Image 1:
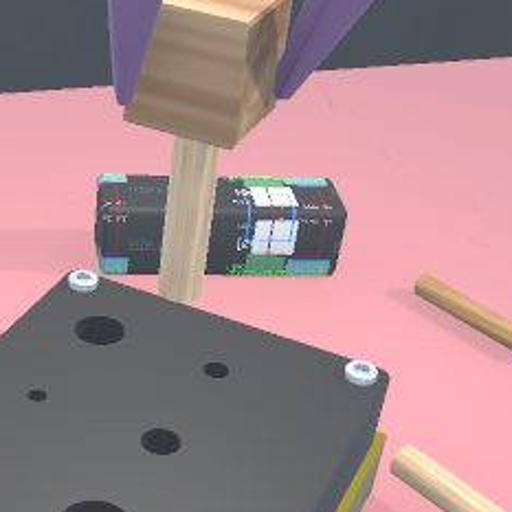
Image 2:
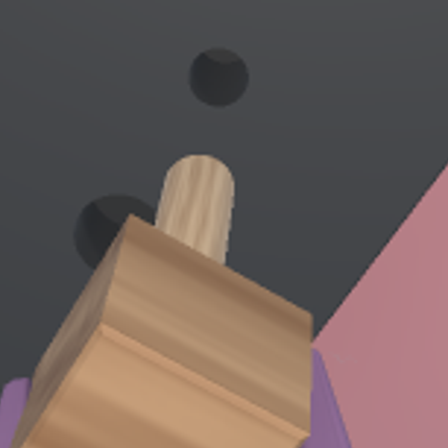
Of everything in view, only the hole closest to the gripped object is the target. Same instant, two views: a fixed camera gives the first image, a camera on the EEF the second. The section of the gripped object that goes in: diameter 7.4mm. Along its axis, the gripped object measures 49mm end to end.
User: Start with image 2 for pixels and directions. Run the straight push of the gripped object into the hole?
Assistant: Yes. It's lined up and straight, so push it straight in.
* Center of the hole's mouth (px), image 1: (160,441)
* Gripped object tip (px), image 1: (179,290)
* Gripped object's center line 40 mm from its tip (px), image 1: (207,57)
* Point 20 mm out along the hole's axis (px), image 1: (171,353)
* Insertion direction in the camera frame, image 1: [-0.07, 0.77, 0.63]
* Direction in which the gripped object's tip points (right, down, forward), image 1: [-0.06, 0.77, 0.63]
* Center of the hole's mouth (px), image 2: (218,77)
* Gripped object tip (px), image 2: (199,187)
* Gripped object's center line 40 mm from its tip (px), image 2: (160,396)
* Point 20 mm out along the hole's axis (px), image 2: (207,140)
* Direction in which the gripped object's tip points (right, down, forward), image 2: [0.11, -0.57, 0.81]
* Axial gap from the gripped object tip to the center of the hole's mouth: 32.9 mm
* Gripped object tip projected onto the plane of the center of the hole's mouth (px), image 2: (218,77)
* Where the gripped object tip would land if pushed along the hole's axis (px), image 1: (160,441)

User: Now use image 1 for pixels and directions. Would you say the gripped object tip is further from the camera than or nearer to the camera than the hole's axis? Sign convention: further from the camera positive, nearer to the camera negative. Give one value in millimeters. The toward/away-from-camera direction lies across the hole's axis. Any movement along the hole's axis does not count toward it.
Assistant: 0.0
